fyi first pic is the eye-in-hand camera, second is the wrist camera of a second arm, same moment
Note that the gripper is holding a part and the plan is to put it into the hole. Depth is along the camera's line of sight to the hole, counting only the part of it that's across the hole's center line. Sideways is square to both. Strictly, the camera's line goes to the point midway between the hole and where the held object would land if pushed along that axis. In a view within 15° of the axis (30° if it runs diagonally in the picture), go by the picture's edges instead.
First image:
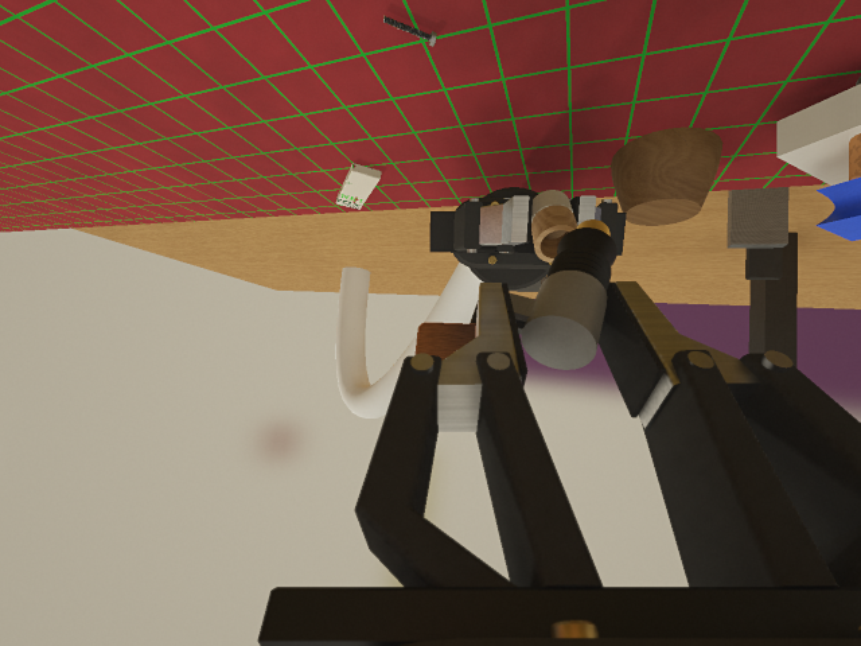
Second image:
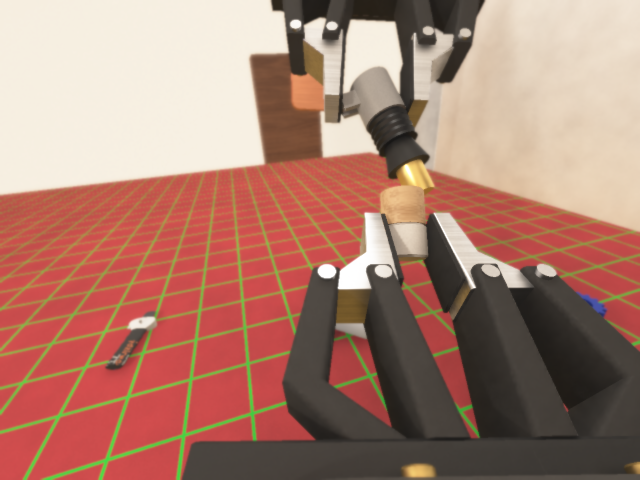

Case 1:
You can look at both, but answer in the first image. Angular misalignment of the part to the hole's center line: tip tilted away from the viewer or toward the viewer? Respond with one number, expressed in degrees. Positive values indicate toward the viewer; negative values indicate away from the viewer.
-11
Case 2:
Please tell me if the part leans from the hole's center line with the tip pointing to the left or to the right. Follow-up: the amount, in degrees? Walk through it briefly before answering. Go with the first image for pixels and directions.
Tip at [592, 234]
50 mm back along its center line: [561, 331]
If it were straight, that would be at [633, 348]
The difference has a component of 64.0 px to the left
At about 4.31 px/mm, that's 64.0 / 4.31 = 14.8 mm
Its tail end leans asin(14.8 / 50) = 17° that way, so its tip points to the right
=> right, 17°
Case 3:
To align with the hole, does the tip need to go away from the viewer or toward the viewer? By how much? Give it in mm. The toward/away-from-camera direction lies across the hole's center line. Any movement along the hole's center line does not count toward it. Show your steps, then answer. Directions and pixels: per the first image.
The first image: tip at [592, 234], hole at [557, 244]
The second image: tip at [421, 193], hole at [401, 193]
Let g be the gap along the axis, d the offset away from the first image's camera, and s the offset to the right in the first image
s ≈ 11.4 mm
In the first image it looks -0.3 mm out along the axis: 0.6 g + 0.8 d - 0.05 s = -0.3
In the second image it looks -1.0 mm out along the axis: 0.94 g + 0.24 d - 0.23 s = -1.0
Solving: g = 2.0 mm, d = -1.2 mm
=> away, 1.2 mm
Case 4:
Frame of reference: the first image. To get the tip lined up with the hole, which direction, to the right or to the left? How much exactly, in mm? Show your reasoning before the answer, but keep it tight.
Tip at [592, 234], hole at [557, 244]
Gap along the axis ≈ 2.0 mm
Pushed straight in, it lands at [590, 230]
Its miss has a component of 35.8 px to the right
Scale that way ≈ 3.13 px/mm
Offset = 35.8 / 3.13 = 11.4 mm
=> left, 11.4 mm
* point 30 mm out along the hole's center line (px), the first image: [571, 303]
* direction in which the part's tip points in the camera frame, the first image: [0.42, -0.65, 0.63]
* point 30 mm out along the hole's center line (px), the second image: [397, 121]
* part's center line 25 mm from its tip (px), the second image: [396, 141]
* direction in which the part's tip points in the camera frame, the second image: [0.35, 0.91, -0.20]
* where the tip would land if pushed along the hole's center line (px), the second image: [421, 198]
